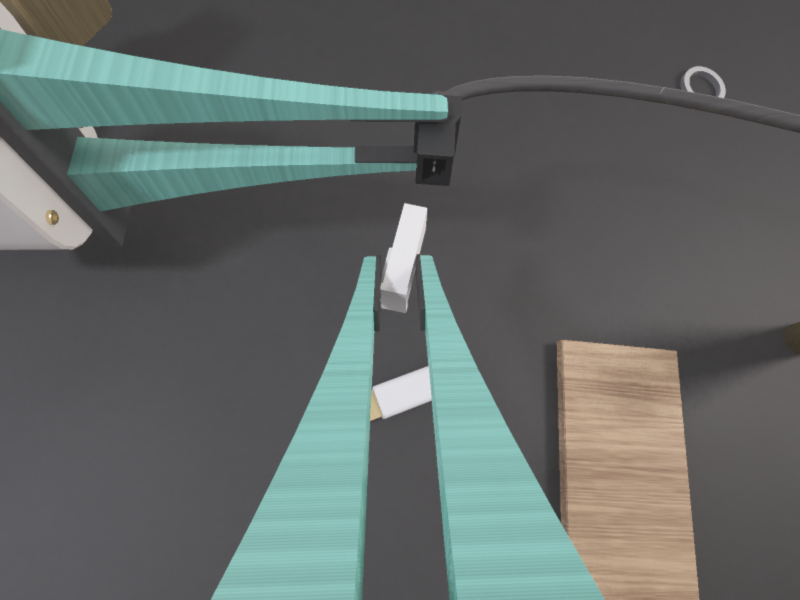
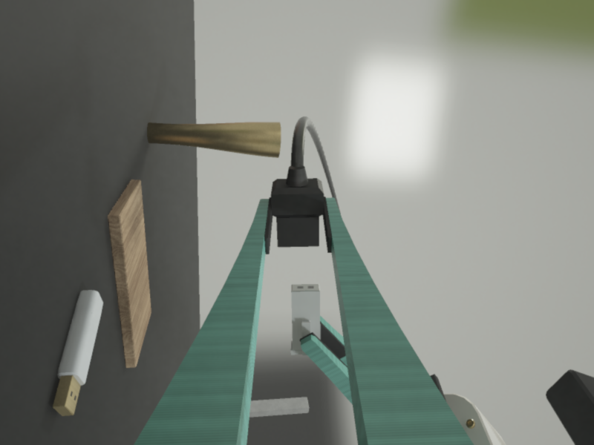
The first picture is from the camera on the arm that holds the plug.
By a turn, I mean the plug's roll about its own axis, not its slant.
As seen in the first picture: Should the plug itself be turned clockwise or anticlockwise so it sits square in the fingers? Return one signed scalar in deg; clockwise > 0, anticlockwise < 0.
0

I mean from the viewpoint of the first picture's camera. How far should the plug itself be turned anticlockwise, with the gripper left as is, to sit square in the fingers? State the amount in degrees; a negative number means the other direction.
0
